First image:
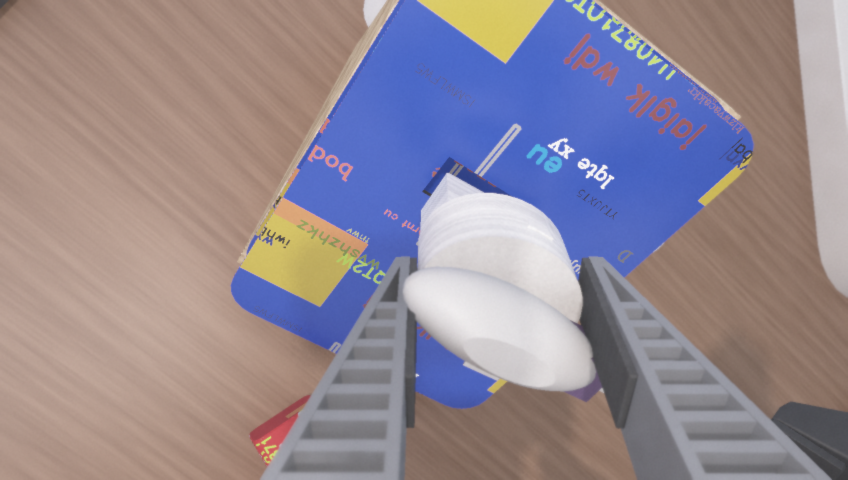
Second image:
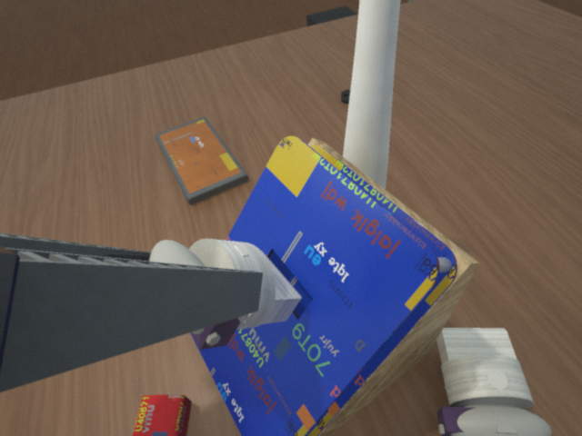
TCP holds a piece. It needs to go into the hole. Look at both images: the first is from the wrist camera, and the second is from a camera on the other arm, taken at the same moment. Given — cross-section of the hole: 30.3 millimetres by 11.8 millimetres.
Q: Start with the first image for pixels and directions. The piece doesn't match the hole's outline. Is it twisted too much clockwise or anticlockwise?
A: anticlockwise

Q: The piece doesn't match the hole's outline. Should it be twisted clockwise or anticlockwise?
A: clockwise

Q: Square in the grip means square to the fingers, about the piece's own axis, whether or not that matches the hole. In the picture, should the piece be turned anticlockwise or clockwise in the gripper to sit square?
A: anticlockwise

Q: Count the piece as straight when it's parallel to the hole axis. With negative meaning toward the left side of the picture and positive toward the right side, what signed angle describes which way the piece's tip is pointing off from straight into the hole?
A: -2°

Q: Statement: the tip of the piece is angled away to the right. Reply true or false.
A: false

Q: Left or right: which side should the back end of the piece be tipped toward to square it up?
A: Left

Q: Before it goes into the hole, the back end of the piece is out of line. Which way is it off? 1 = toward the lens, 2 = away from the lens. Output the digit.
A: 1
